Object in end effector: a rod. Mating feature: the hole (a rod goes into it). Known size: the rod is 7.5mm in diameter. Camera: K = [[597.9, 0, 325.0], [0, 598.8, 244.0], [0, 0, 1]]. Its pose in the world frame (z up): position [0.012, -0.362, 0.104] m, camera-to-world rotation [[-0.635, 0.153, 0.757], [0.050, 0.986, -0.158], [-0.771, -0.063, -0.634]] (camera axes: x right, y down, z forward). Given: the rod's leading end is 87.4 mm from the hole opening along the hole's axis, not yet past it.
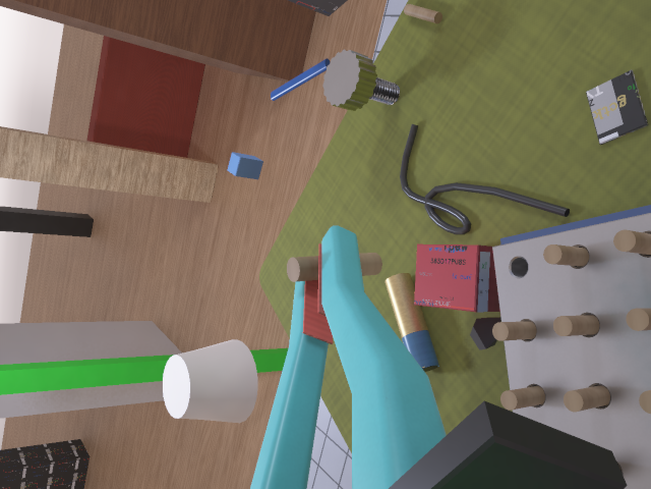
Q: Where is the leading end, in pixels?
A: (374, 263)
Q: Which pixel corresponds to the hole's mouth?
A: (518, 267)
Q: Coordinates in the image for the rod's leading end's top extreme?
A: (374, 252)
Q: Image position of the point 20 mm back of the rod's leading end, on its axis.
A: (326, 267)
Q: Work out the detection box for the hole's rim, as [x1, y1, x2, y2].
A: [510, 257, 527, 277]
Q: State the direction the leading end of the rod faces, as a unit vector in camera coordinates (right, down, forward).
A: [0.81, -0.04, 0.58]
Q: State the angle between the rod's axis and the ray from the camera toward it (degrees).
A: 50
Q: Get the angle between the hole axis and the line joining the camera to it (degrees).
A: 33
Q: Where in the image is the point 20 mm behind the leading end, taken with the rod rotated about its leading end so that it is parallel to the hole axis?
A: (328, 260)
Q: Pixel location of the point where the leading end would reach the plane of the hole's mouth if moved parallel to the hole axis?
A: (522, 272)
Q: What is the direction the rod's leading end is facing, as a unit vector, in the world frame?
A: [-0.08, -0.09, -0.99]
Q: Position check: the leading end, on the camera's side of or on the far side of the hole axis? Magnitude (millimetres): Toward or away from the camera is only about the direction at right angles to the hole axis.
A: 2.0 mm to the camera's side
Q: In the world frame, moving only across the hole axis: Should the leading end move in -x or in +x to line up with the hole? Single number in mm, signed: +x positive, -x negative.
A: +1.6
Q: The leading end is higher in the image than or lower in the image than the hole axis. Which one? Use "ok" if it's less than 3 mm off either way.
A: ok
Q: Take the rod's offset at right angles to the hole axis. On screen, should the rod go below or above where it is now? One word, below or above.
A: above
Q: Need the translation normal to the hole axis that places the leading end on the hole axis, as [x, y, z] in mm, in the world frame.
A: [1.6, -2.4, 0.0]
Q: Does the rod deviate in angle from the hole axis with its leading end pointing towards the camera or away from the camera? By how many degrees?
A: 4° towards
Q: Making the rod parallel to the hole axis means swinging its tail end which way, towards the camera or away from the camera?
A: towards
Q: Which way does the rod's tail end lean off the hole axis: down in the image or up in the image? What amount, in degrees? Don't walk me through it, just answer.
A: 6° down
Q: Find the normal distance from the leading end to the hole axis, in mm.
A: 2.9
